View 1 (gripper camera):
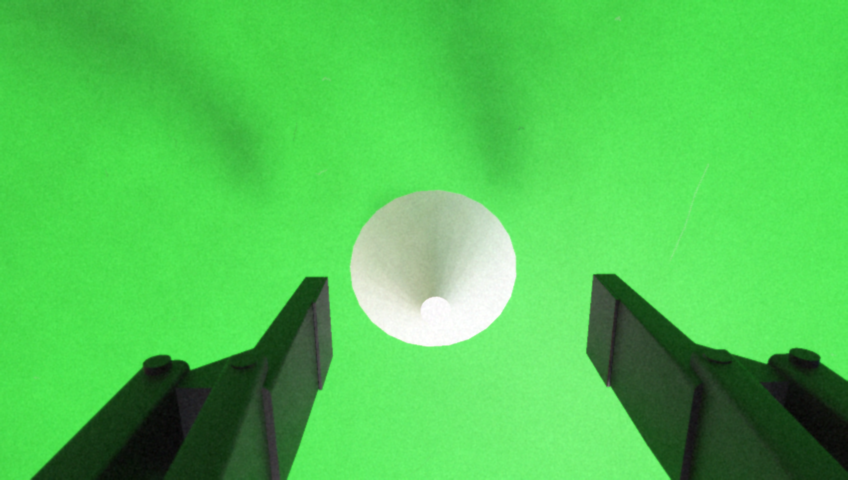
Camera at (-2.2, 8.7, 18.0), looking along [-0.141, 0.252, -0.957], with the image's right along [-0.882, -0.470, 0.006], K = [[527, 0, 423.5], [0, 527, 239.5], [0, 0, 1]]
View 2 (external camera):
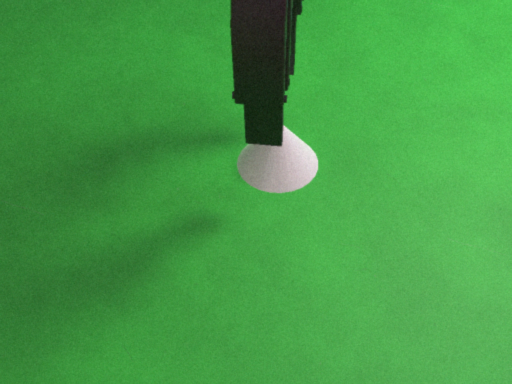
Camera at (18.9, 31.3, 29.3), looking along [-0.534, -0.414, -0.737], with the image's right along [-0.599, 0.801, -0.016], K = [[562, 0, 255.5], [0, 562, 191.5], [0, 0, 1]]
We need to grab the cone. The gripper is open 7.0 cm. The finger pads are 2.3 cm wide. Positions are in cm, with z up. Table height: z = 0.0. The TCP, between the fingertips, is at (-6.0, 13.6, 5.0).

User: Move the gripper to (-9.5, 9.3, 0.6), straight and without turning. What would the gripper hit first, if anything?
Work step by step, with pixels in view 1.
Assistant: Path of the gripper's tip: (460, 315) to (604, 204)
Height above the table: 5.0 cm to 0.6 cm
After 3.1 cm, a finger hits the cone at (415, 297).
Answer: The cone
